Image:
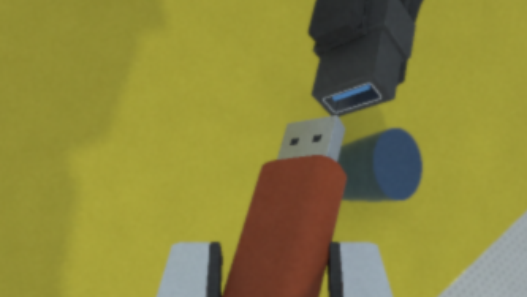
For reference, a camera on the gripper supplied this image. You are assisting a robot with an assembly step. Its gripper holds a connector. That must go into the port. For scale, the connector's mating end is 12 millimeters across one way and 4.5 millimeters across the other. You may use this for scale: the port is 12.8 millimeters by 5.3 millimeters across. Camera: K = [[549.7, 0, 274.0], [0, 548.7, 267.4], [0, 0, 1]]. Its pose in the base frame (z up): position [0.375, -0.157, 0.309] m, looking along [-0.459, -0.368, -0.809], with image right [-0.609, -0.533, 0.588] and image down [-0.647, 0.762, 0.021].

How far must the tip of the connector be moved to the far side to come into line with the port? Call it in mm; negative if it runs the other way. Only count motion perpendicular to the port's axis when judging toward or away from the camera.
6.9
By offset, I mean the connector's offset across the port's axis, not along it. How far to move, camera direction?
6.9 mm away from the camera.
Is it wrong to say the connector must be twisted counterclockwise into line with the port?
No
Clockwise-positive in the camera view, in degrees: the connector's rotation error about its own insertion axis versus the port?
9.7°
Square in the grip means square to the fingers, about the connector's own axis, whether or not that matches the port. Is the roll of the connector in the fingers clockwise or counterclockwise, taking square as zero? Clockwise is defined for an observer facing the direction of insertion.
Counterclockwise
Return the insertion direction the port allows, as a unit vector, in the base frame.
[0.29, -0.94, -0.18]
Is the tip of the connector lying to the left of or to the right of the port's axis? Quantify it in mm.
Left, 6.5 mm
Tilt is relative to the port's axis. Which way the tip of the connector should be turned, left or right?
It should be turned to the left.
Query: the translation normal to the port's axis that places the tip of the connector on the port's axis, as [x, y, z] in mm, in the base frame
[-9.1, -2.6, -1.3]
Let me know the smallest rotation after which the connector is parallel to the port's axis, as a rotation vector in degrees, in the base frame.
[0, -1, 3]
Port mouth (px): x=351, y=98
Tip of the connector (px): x=315, y=125
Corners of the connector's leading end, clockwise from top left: x=286, y=122, x=337, y=114, x=345, y=128, x=296, y=136
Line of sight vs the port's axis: 50.6°
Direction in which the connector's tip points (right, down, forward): [0.24, -0.89, 0.39]
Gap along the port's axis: 14.5 mm
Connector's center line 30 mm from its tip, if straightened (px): x=287, y=252
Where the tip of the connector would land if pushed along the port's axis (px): x=328, y=72
